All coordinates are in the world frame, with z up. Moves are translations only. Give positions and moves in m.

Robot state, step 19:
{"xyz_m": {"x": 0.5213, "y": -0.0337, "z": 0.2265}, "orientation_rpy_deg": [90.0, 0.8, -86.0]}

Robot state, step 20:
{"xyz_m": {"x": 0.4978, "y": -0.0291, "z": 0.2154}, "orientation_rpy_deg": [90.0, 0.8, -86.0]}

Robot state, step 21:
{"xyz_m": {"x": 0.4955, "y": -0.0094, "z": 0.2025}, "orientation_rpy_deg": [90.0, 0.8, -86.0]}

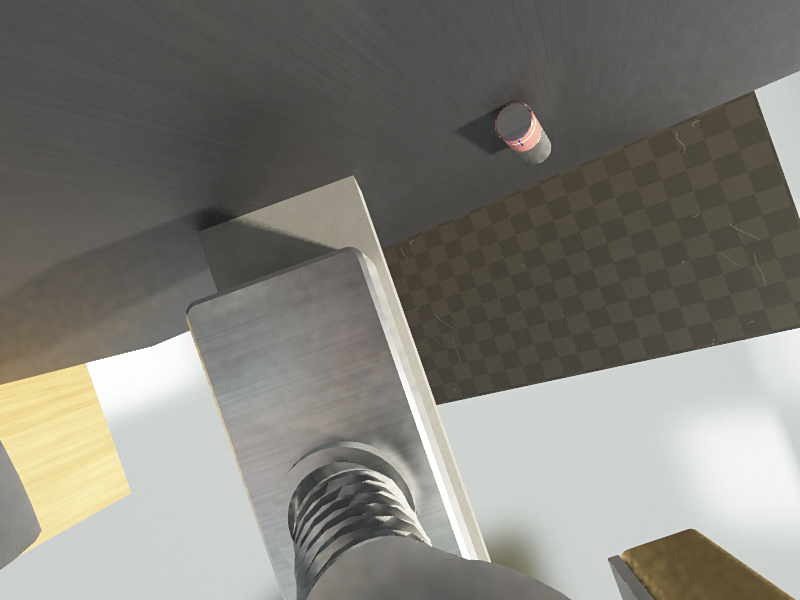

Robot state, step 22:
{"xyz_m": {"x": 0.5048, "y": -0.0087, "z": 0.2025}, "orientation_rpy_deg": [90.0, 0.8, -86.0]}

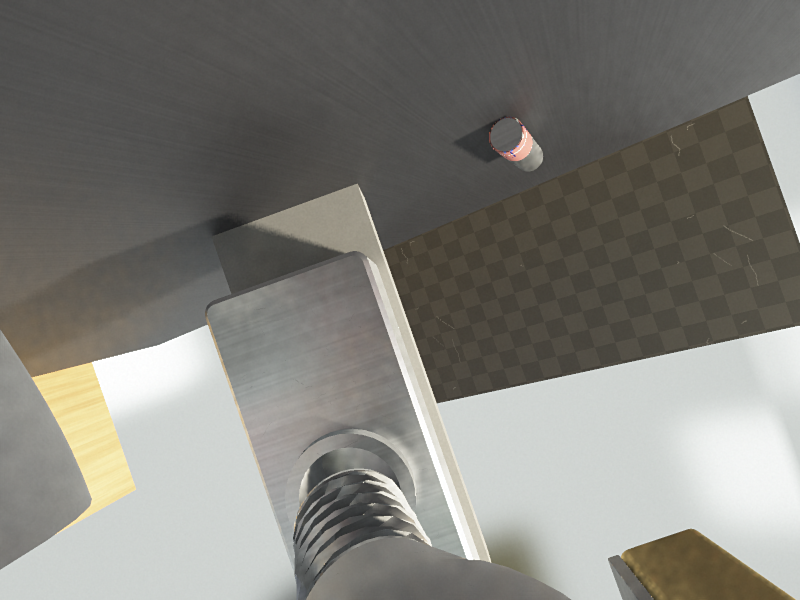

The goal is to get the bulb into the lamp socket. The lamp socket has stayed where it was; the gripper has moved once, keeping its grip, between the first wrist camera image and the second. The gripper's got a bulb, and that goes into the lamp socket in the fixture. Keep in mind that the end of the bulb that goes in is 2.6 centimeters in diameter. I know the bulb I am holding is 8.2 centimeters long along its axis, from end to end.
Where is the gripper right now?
{"x": 0.5048, "y": -0.0087, "z": 0.2025}
